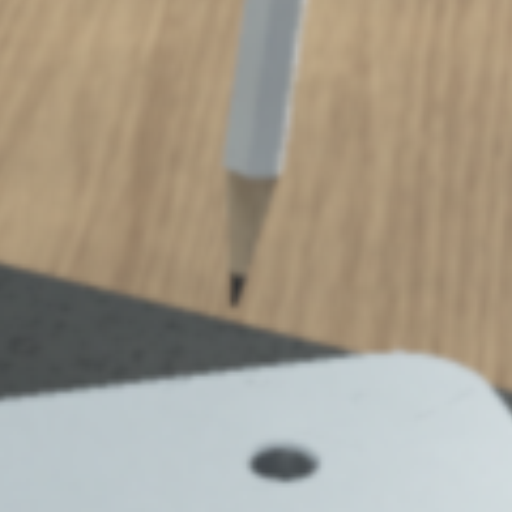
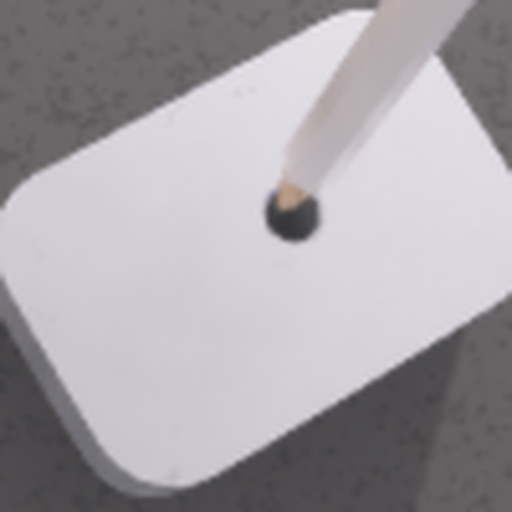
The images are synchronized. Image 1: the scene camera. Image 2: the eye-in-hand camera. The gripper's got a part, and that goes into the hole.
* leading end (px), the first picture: [233, 306]
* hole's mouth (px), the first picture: [282, 461]
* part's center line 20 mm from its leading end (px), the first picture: [255, 147]
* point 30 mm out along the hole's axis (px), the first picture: [291, 239]
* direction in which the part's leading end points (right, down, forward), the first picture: [-0.12, 0.96, 0.27]
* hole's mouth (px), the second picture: [293, 213]
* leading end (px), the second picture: [277, 210]
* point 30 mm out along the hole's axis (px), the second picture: [331, 169]
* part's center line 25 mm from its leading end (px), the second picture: [324, 145]
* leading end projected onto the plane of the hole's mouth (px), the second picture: [253, 240]
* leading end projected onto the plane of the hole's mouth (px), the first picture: [228, 470]
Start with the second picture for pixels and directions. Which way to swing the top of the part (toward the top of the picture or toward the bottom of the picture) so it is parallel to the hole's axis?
down
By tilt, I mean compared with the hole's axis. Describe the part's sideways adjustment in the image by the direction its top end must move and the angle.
Left, 3°
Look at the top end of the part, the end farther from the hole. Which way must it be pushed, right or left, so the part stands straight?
Left
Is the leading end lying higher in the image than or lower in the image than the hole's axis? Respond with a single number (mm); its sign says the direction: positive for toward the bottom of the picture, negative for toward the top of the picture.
4.5
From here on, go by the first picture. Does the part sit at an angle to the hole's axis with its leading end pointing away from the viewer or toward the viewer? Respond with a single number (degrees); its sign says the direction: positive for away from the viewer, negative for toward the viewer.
-6
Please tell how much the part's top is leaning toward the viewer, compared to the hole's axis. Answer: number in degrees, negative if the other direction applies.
-6
